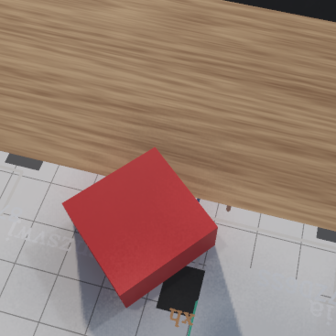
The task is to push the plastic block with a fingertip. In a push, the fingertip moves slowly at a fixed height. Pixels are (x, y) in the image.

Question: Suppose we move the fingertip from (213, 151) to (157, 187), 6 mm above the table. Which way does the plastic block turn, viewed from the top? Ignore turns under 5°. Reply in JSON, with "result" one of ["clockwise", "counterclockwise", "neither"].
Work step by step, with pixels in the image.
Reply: In the image, it goes mostly left.
The center of mass is at (141, 225). Projected to the push's height, it's at (142, 229).
The push's line passes above the center of mass.
Pushing left, above the center of mass, turns it counterclockwise.
Answer: {"result": "counterclockwise"}
